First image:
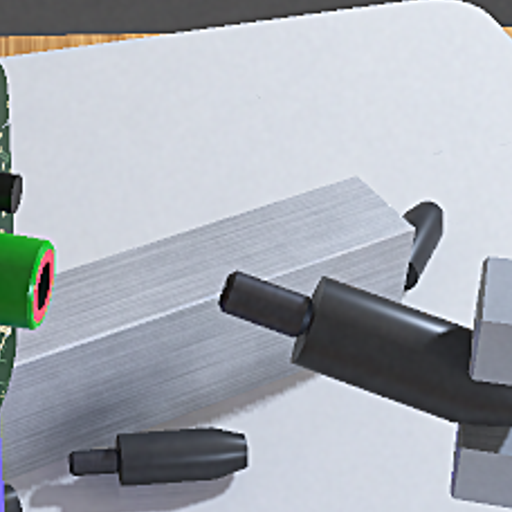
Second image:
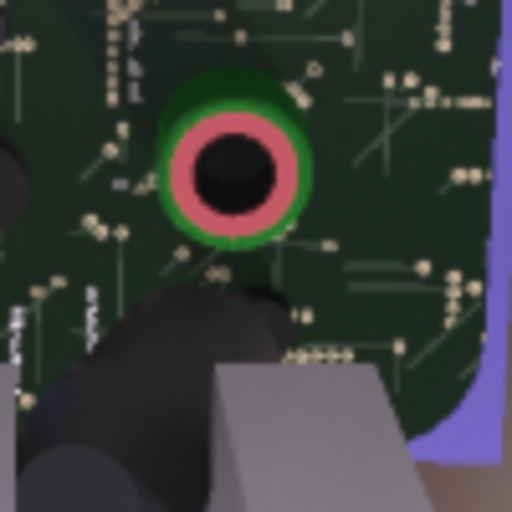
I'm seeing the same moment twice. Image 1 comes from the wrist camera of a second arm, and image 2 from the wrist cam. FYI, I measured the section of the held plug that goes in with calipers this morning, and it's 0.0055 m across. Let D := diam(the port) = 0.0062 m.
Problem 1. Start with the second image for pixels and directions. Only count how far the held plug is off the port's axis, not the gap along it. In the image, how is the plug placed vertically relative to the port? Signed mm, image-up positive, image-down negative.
-6 mm
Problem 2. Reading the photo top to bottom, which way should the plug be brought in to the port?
Toward the top
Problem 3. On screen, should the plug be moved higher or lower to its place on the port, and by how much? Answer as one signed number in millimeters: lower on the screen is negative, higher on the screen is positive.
+6 mm
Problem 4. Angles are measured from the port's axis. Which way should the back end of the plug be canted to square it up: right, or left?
It should be canted right.
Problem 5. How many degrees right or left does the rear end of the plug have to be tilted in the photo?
14° right.
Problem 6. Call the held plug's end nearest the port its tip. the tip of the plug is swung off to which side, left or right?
right
